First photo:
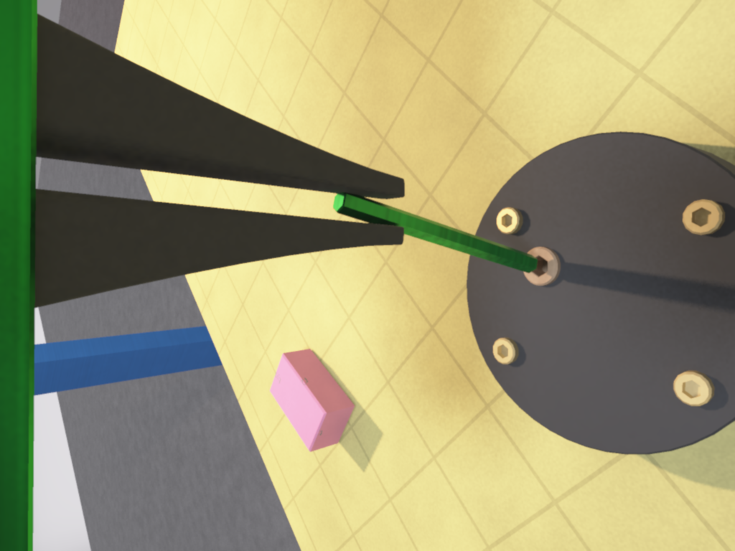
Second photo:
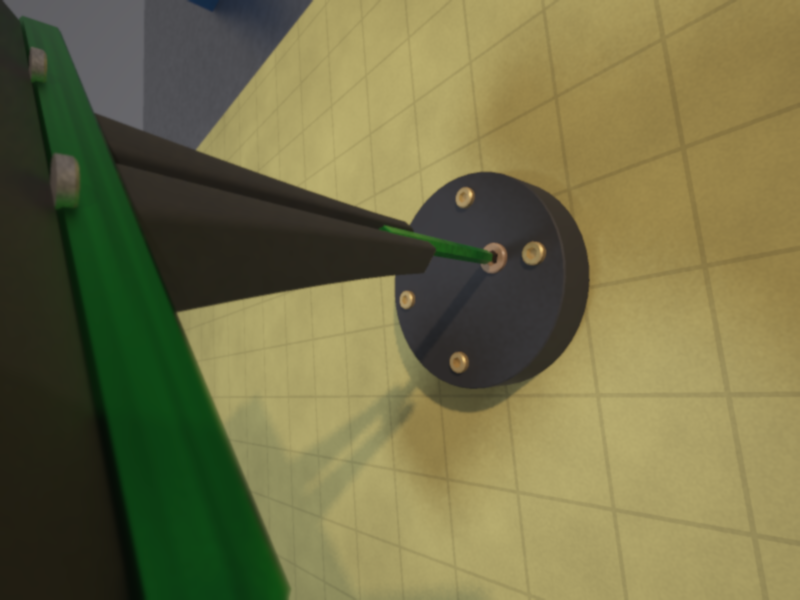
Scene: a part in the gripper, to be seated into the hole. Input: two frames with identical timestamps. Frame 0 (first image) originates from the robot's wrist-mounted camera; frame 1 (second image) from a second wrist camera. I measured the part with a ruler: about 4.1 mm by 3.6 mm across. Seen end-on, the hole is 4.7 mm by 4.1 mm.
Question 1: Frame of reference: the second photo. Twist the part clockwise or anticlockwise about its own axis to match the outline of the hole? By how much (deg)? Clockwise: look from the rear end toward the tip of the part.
clockwise, 2 degrees

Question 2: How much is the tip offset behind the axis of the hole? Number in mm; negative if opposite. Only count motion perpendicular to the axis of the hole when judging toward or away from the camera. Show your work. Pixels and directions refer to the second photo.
The second photo: tip at (486, 257), hole at (491, 258)
The first photo: tip at (531, 264), hole at (538, 266)
Let g be the gap along the axis, d the offset away from the second photo's camera, and s the offset downward in the second photo
s ≈ 0.1 mm
In the second photo it looks 1.3 mm out along the axis: 0.61 g + 0.79 d = 1.3
In the first photo it looks 1.6 mm out along the axis: 0.51 g - 0.31 d - 0.8 s = 1.6
Solving: g = 2.9 mm, d = -0.6 mm
Final answer: -0.6

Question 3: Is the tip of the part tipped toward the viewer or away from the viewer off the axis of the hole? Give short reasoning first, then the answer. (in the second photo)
Tip at (486, 257)
20 mm back along its center line: (454, 250)
If it were straight, that would be at (436, 249)
The difference has a component of 15.6 px toward the viewer
At about 2.95 px/mm, that's 15.6 / 2.95 = 5.3 mm
Its rear end leans asin(5.3 / 20) = 15° that way, so its tip points away from the viewer
Final answer: away

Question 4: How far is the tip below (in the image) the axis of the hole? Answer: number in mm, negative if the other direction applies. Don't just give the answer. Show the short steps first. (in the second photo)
Tip at (486, 257), hole at (491, 258)
Gap along the axis ≈ 2.9 mm
Pushed straight in, it lands at (492, 258)
Its miss has a component of 0.2 px toward the bottom of the picture
Scale that way ≈ 3.55 px/mm
Offset = 0.2 / 3.55 = 0.1 mm
Final answer: 0.1
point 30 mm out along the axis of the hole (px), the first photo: (450, 271)
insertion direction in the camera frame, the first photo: [0.75, -0.04, 0.66]
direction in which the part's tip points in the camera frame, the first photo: [0.81, 0.20, 0.55]
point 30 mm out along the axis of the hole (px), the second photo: (414, 245)
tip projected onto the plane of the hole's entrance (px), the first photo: (538, 263)

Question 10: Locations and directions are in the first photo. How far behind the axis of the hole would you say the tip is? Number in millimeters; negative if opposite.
0.1
